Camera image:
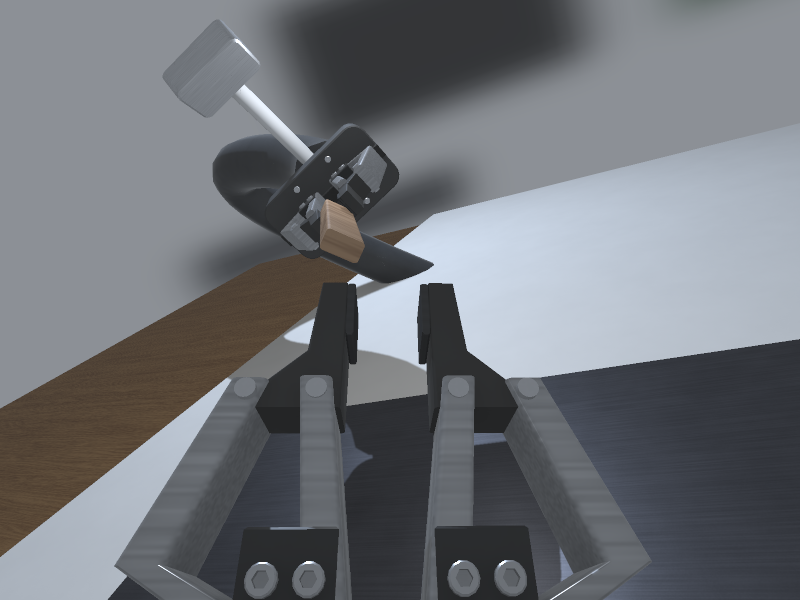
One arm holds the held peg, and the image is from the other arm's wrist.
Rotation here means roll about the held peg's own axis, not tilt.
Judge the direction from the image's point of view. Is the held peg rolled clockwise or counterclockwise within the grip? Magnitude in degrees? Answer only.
22° counterclockwise
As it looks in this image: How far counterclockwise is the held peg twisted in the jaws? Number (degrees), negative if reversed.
22
